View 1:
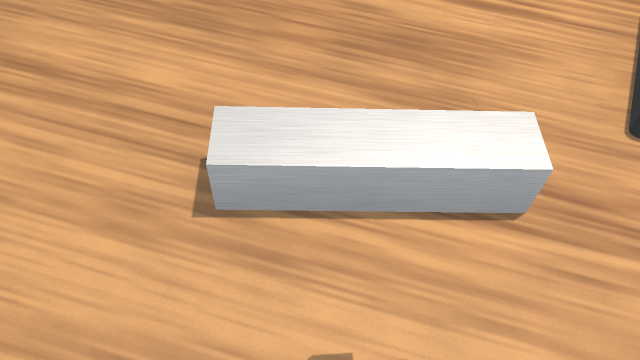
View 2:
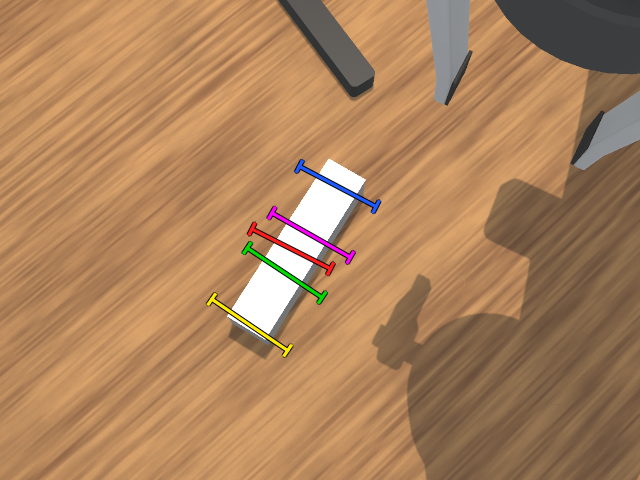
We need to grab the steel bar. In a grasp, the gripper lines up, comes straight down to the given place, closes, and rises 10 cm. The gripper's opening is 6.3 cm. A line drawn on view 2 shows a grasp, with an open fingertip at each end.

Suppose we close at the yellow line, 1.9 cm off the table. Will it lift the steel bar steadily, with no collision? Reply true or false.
false
